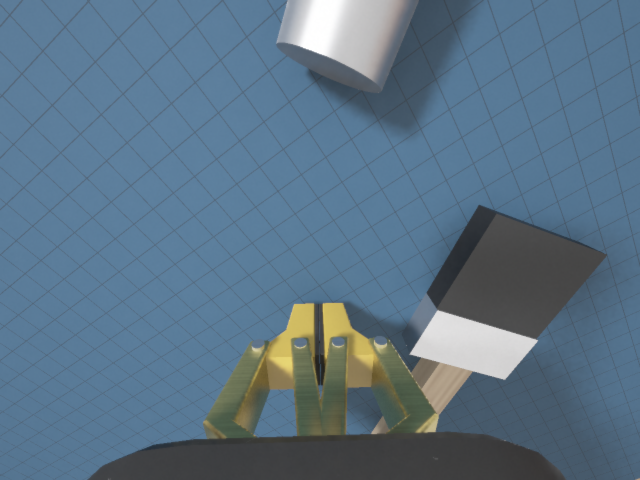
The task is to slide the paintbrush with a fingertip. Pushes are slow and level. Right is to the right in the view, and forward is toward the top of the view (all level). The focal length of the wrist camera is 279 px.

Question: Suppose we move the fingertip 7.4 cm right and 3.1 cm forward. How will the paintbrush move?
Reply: It slides, and turns clockwise by about 20° (seen from above).

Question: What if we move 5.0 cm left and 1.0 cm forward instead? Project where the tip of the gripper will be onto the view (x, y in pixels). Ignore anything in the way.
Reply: (206, 301)
